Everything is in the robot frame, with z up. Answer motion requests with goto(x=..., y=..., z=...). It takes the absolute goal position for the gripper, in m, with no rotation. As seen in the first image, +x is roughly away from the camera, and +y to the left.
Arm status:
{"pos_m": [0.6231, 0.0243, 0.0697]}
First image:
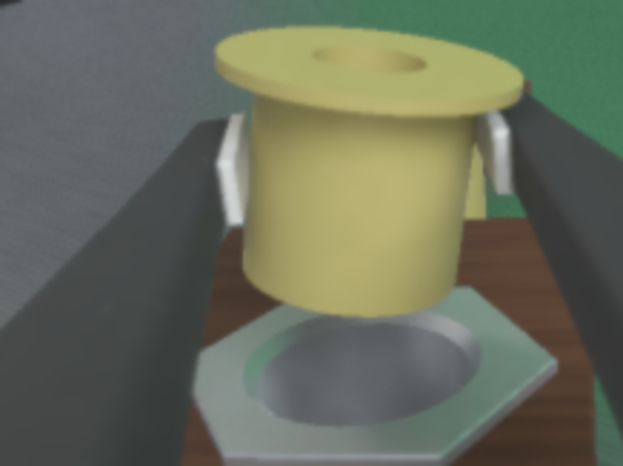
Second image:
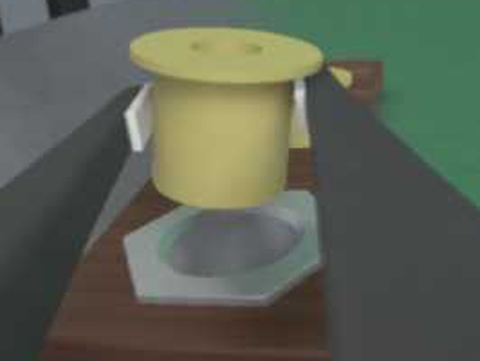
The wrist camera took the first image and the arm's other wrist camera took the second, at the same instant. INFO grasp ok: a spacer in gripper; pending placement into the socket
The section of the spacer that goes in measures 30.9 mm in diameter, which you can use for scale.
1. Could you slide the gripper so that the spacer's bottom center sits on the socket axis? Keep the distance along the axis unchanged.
goto(x=0.6232, y=0.0242, z=0.0697)
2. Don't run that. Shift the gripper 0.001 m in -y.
goto(x=0.6231, y=0.0233, z=0.0697)
